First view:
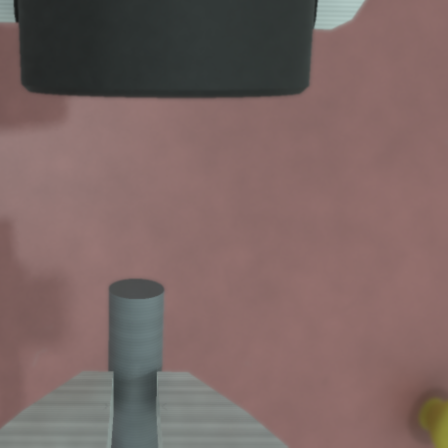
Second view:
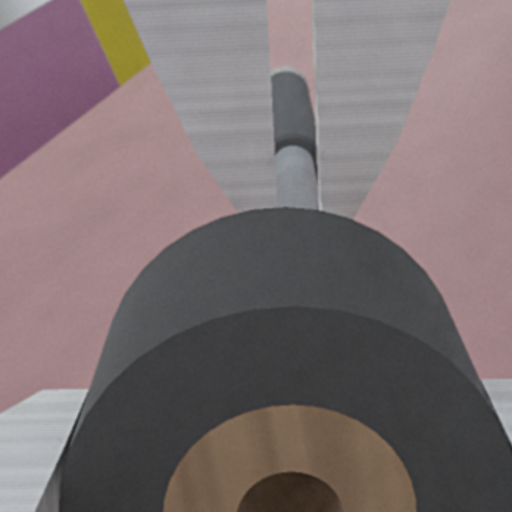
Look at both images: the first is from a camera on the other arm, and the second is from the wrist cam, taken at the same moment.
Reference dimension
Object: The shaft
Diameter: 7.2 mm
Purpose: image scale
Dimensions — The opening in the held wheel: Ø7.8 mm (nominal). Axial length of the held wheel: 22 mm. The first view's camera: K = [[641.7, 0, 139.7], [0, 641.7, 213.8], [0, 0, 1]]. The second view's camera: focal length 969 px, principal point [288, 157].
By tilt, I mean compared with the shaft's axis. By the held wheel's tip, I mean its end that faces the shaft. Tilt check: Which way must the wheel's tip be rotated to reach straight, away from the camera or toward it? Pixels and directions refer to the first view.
The tip must be rotated 2° away from the camera.

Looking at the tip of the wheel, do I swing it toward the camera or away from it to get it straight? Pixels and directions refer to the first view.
Away

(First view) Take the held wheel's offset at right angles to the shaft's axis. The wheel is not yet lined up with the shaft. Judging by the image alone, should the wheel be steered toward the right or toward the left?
Toward the left
